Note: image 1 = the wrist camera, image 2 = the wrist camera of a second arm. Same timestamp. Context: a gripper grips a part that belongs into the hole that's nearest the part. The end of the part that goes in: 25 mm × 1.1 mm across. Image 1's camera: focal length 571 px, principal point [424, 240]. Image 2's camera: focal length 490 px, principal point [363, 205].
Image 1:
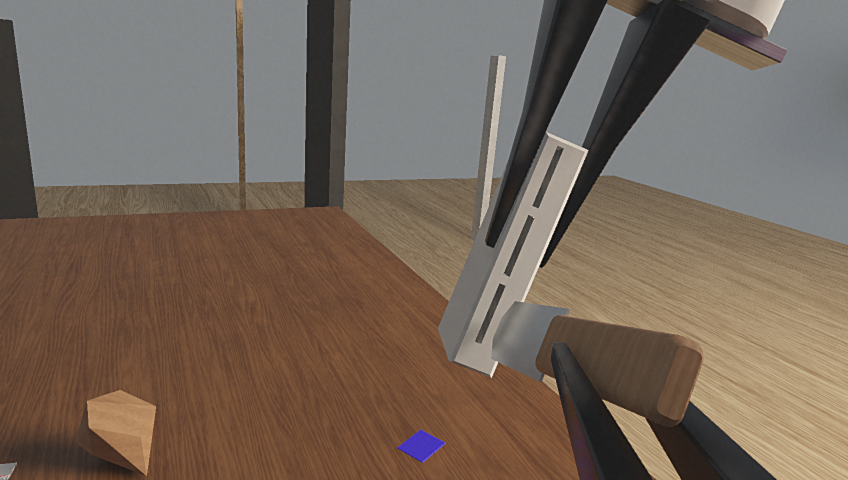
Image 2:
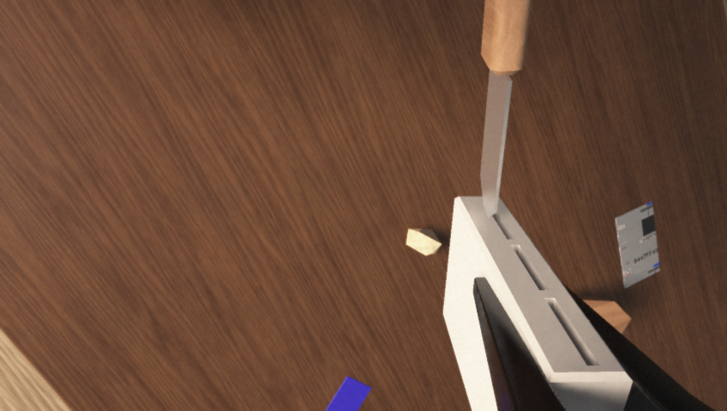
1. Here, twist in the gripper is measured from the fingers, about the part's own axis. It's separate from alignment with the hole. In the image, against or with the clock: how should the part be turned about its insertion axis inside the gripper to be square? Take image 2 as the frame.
against the clock
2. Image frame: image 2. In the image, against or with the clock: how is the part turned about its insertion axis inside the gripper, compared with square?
with the clock
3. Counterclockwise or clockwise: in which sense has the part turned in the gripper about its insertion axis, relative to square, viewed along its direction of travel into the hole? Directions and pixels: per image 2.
Clockwise
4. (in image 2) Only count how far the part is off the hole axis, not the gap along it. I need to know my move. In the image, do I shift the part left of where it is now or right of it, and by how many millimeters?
Right of it, 5.6 mm
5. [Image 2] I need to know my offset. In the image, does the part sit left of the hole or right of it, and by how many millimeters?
Left of it, 5.6 mm
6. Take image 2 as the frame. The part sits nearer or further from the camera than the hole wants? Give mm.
Further, 2.4 mm.
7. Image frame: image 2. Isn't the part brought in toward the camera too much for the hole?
No
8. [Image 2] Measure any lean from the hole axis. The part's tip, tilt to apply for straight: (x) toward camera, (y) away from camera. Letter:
x
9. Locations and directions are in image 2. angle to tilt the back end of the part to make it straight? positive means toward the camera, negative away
-11.4°
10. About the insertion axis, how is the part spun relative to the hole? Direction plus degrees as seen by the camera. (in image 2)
CW 2.9°
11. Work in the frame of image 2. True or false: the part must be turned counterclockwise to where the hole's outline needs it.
True
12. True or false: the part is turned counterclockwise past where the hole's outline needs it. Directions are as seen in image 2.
False
